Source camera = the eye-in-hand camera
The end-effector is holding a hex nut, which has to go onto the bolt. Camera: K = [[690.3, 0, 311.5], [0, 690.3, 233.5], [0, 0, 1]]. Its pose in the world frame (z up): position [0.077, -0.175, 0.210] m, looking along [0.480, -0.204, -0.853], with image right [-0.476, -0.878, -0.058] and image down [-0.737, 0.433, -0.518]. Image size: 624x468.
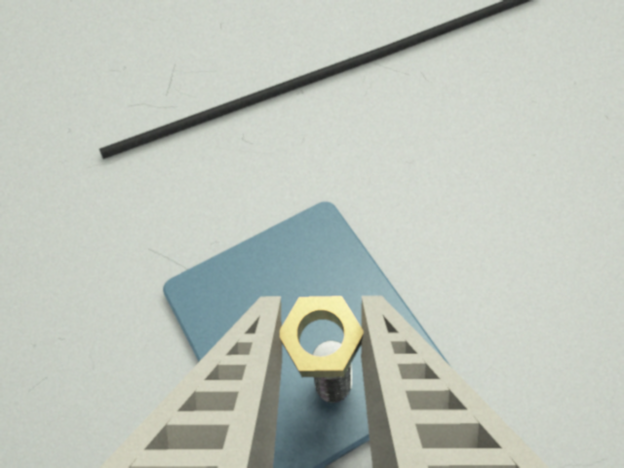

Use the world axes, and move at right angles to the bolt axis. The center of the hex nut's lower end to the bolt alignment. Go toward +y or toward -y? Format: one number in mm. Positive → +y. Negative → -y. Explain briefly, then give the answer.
Move to the right ≈ 1.6 mm, along [-0.40, -0.92, 0.00]
Move further from the camera ≈ 1.1 mm, along [0.92, -0.40, 0.00]
y: 1.6 × -0.92 + 1.1 × -0.4 = -1.9 mm
Final answer: -1.9
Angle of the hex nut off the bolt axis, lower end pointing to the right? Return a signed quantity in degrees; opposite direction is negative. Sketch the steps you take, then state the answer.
Lower end at (322, 341)
10 mm back along its center line: (320, 331)
If it were straight, that would be at (320, 323)
The difference has a component of 0.8 px to the left
At about 4.69 px/mm, that's 0.8 / 4.69 = 0.2 mm
Its top leans asin(0.2 / 10) = 1° that way, so its lower end points to the right
Final answer: 1
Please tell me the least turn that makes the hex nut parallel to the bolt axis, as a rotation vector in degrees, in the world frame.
[5, 8, 0]
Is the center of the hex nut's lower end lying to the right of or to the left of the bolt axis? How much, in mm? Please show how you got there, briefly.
Lower end at (322, 341), bolt at (331, 358)
Gap along the axis ≈ 13.8 mm
Pushed straight on, it lands at (325, 363)
Its miss has a component of 6.5 px to the left
Scale that way ≈ 4.11 px/mm
Offset = 6.5 / 4.11 = 1.6 mm
Final answer: Left, 1.6 mm
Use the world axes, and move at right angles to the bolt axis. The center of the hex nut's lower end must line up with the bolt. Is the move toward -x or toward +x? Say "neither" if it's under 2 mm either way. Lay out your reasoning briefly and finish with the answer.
Move to the right ≈ 1.6 mm, along [-0.40, -0.92, 0.00]
Move further from the camera ≈ 1.1 mm, along [0.92, -0.40, 0.00]
x: 1.6 × -0.4 + 1.1 × 0.92 = 0.4 mm
Final answer: neither
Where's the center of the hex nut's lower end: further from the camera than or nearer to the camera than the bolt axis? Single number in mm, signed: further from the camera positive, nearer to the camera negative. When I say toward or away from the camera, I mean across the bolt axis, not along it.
-1.1
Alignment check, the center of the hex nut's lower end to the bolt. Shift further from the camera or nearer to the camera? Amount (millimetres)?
Further, 1.1 mm
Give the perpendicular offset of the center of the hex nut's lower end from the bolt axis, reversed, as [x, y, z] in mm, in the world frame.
[0.4, -1.9, 0.0]
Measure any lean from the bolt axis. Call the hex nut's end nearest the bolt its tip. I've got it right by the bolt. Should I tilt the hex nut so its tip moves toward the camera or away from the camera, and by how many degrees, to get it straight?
Tip toward the camera, 9°
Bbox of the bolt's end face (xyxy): [311, 340, 350, 377]
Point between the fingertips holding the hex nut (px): (321, 327)
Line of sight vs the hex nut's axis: 13°
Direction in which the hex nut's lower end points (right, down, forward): [0.06, 0.37, 0.93]
